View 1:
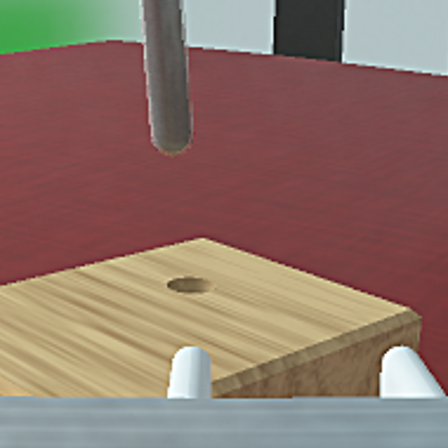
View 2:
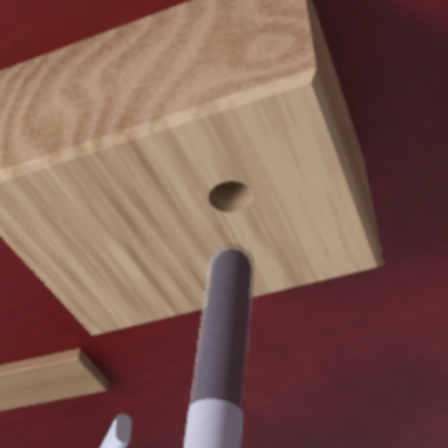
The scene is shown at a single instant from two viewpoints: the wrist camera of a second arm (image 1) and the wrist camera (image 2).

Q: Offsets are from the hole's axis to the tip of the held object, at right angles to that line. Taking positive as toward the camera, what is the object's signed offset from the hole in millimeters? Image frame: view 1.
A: -9.3 mm
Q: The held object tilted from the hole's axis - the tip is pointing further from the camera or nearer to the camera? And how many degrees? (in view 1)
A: 2.2° further
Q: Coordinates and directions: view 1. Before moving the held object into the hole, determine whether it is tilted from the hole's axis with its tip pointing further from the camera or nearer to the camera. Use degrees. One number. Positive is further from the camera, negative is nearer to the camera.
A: 2.2
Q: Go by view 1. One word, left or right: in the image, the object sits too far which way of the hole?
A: left
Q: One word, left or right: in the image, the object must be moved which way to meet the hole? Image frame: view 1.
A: right
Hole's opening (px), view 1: [191, 285]
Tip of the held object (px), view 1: [174, 155]
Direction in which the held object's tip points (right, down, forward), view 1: [0.08, 0.92, 0.38]
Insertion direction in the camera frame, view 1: [-0.03, 0.94, 0.34]
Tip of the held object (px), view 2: [233, 249]
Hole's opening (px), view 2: [230, 197]
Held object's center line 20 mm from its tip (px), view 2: [223, 345]
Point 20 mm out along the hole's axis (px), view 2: [233, 273]
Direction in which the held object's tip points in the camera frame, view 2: [0.11, -0.77, 0.63]
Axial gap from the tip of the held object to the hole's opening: 22.7 mm
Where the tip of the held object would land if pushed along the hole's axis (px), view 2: [230, 160]
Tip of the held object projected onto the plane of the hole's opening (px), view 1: [171, 269]
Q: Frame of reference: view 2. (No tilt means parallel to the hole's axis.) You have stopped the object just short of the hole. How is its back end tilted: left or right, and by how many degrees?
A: Left, 6.4°
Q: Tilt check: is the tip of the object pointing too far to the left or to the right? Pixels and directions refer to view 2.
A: right
